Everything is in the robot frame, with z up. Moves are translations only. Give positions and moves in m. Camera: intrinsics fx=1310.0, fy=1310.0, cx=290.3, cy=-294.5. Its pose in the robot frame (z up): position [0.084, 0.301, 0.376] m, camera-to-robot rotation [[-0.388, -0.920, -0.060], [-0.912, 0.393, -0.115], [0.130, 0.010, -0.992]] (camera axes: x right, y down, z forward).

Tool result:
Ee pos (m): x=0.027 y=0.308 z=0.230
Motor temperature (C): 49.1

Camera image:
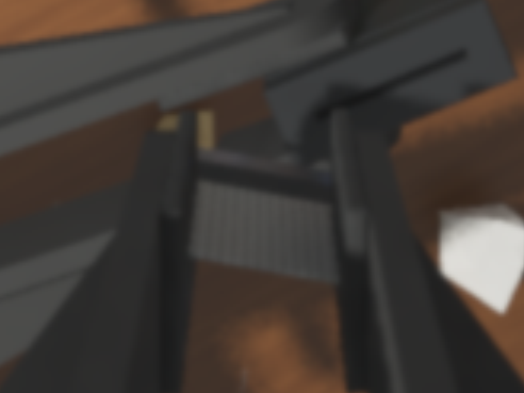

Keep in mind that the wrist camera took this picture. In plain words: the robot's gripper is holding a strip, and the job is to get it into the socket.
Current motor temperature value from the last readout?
49.1 C
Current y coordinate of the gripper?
0.308 m
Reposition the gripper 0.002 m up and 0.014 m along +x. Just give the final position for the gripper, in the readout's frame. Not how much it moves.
x=0.041 y=0.308 z=0.232
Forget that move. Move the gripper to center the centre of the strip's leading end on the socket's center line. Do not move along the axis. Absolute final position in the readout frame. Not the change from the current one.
x=0.027 y=0.290 z=0.232
